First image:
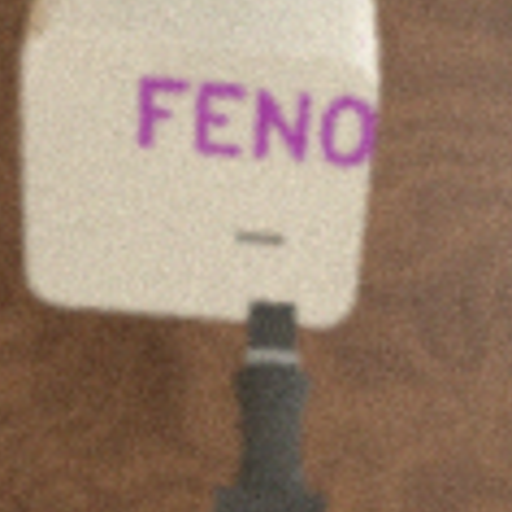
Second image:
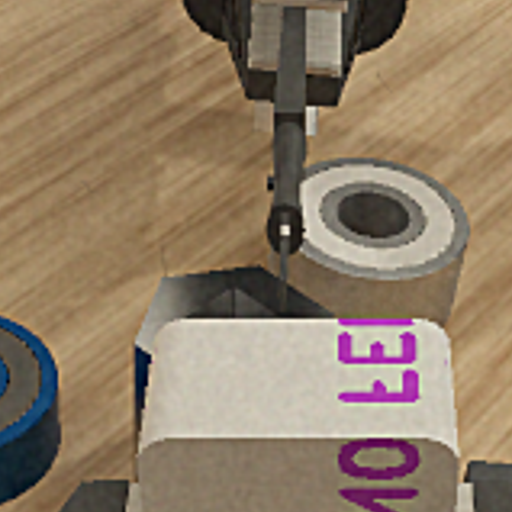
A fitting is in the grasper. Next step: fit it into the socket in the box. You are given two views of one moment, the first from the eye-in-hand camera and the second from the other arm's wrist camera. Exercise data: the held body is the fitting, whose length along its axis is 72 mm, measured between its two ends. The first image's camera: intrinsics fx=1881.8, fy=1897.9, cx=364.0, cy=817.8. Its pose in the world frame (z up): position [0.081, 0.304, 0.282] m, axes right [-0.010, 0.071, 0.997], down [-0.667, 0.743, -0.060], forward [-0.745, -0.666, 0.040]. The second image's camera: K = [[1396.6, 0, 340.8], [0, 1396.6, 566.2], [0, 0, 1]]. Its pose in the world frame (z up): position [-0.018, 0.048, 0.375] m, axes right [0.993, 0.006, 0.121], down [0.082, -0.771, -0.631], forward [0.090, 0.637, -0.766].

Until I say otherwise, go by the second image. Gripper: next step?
Move the fitting 2.2 mm left and 1.4 mm to the far side. Then slide it straight in.

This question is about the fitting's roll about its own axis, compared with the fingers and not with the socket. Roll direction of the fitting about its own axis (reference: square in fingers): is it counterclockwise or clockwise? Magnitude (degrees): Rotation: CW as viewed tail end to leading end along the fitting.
4.5° clockwise
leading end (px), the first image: (272, 304)
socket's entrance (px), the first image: (259, 238)
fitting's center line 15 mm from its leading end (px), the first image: (271, 406)
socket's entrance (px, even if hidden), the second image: (254, 397)
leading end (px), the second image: (282, 296)
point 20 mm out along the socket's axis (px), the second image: (262, 272)
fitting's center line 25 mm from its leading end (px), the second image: (288, 162)
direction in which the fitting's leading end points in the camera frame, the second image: [0.00, 0.74, -0.67]
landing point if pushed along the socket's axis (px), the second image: (278, 387)
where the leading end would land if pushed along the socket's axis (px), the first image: (274, 217)

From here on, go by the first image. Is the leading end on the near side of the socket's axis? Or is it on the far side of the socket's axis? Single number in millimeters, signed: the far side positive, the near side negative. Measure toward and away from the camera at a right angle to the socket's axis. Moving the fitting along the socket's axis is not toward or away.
-2.2

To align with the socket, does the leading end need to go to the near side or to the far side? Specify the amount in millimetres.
2.2 mm to the far side

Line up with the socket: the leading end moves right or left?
left
